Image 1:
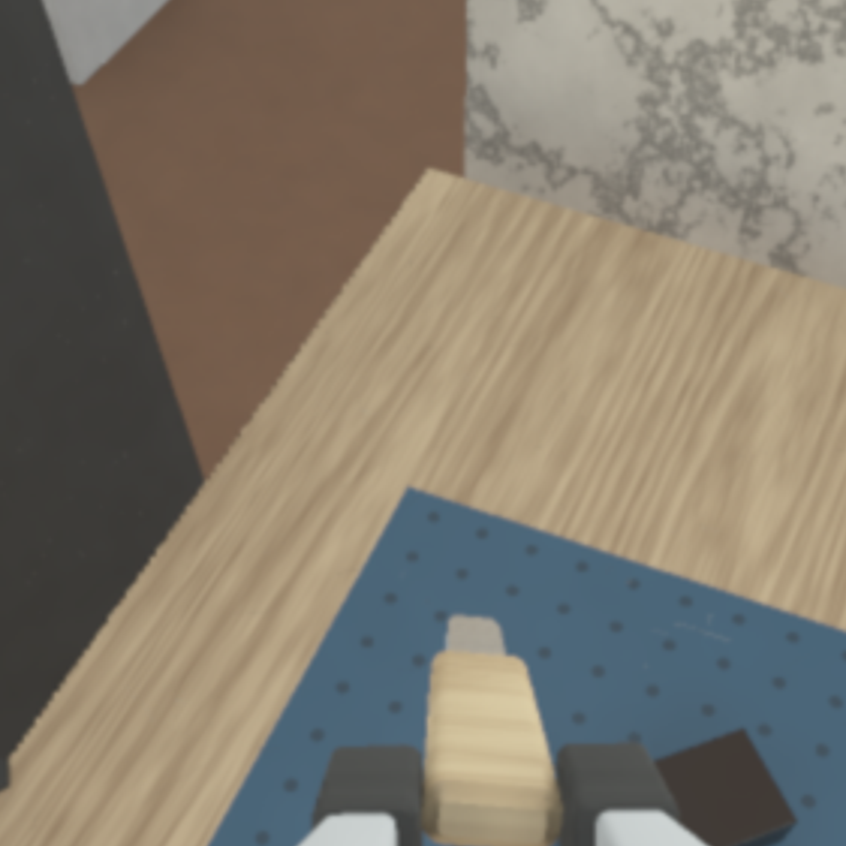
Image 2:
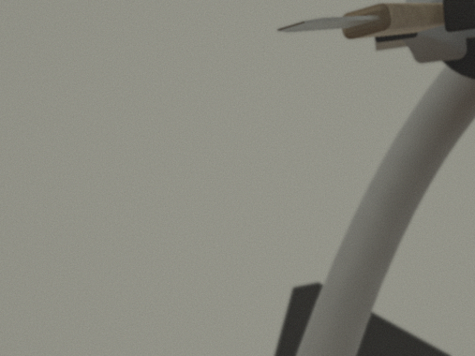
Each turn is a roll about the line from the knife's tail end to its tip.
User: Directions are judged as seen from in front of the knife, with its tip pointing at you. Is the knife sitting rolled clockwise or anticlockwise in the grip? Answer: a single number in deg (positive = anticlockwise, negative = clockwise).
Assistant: 6
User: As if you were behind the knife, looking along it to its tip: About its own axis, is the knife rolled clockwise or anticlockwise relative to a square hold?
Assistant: Clockwise
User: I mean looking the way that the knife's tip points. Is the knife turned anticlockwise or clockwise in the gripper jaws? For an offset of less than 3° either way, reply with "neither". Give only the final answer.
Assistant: Clockwise
